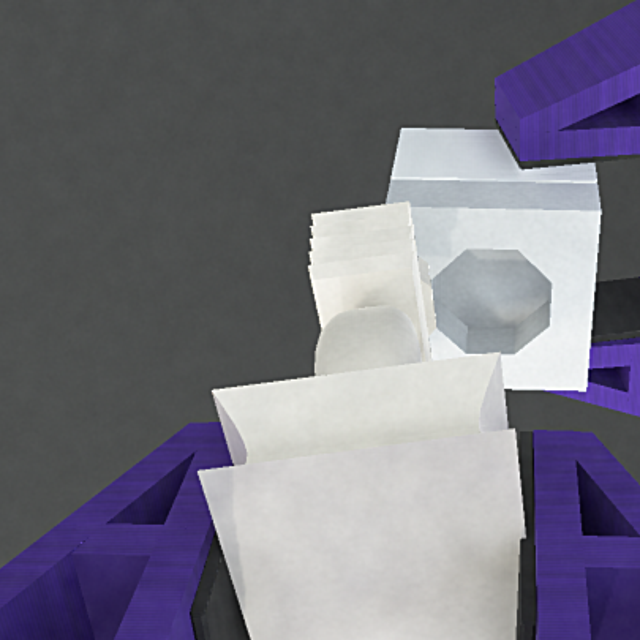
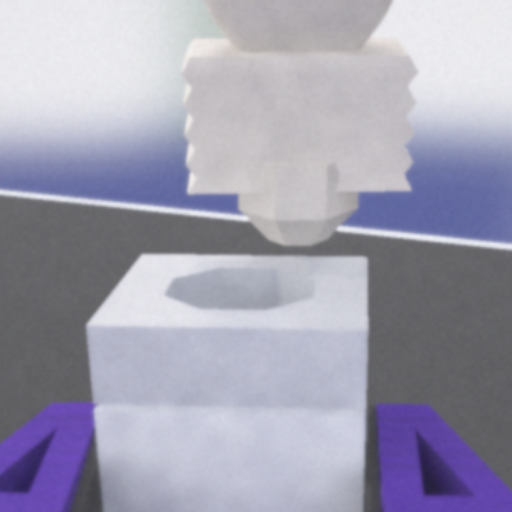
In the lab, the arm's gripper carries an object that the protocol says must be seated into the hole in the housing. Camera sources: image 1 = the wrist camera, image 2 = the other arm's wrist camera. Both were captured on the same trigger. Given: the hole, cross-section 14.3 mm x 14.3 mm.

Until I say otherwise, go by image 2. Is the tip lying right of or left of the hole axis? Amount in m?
right, 0.0058 m
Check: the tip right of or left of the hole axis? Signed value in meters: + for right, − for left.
0.0058
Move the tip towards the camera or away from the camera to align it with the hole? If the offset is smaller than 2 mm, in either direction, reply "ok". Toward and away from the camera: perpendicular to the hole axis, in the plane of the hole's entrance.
towards
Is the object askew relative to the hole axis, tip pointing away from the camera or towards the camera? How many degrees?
away, 6.5 degrees
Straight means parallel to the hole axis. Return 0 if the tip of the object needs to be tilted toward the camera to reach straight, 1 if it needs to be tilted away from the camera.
0
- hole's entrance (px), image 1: [491, 303]
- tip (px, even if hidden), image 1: [376, 274]
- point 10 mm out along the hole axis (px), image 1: [489, 347]
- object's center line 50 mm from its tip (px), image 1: [385, 562]
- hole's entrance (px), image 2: [241, 287]
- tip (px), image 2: [297, 235]
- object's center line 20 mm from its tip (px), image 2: [297, 42]
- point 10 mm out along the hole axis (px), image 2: [238, 184]
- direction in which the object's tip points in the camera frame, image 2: [0.00, 0.87, 0.50]
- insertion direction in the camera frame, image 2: [0.00, 0.92, 0.40]
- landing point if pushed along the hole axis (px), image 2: [297, 253]
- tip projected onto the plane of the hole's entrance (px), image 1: [377, 266]
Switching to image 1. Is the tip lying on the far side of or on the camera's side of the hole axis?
camera's side
